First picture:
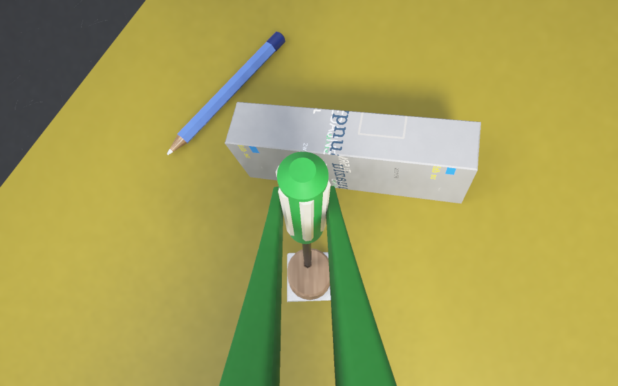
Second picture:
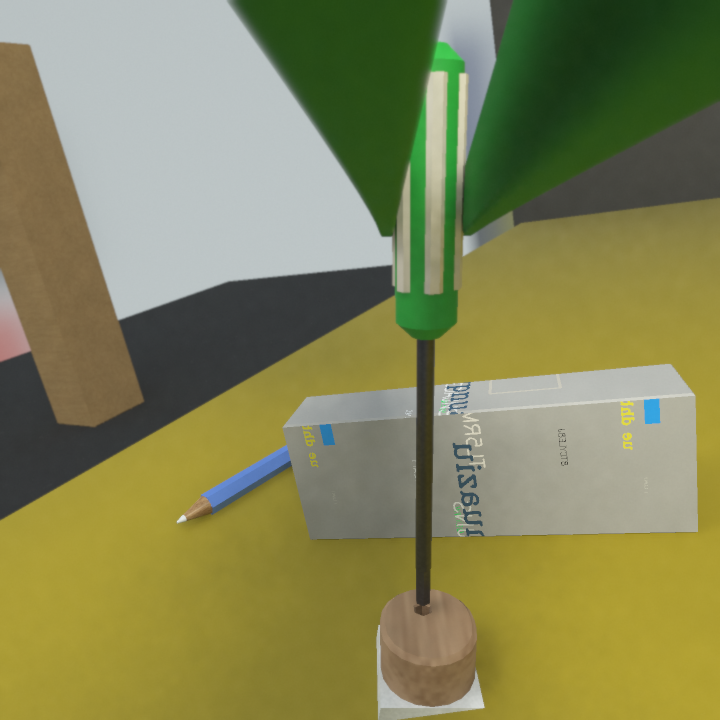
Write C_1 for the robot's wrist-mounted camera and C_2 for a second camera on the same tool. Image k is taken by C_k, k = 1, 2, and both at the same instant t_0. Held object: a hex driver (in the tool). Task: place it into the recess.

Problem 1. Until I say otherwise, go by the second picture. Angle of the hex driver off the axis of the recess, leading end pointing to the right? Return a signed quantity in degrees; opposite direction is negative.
0
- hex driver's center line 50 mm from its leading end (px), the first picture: x=306, y=239
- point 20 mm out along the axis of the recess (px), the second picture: x=424, y=537
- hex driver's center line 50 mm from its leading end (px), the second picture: x=425, y=410
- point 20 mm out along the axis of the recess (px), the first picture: x=307, y=254

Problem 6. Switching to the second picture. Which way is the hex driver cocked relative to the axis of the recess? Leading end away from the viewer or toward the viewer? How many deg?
away, 2 degrees

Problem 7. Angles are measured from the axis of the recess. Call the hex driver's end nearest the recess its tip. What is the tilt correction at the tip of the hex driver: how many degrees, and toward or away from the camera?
2° toward the camera
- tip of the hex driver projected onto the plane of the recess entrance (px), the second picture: x=422, y=608
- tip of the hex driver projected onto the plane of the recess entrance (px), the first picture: x=307, y=263
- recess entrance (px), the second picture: x=422, y=608
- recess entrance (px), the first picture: x=307, y=263
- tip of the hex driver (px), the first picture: x=307, y=262
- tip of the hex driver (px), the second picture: x=422, y=601
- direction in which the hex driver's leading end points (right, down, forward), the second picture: [0.03, 0.94, 0.33]

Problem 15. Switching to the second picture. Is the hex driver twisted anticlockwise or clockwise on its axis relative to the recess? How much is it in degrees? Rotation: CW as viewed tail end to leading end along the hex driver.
0 degrees
